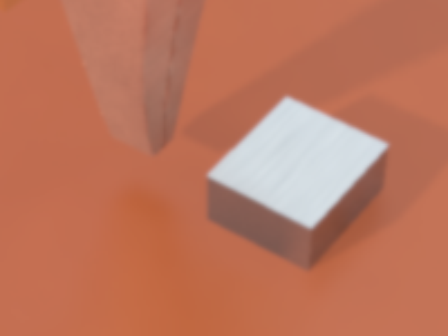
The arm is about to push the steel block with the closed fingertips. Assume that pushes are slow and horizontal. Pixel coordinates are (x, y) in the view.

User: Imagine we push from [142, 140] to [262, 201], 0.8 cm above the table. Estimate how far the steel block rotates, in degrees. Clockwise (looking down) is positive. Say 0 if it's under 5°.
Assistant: -34
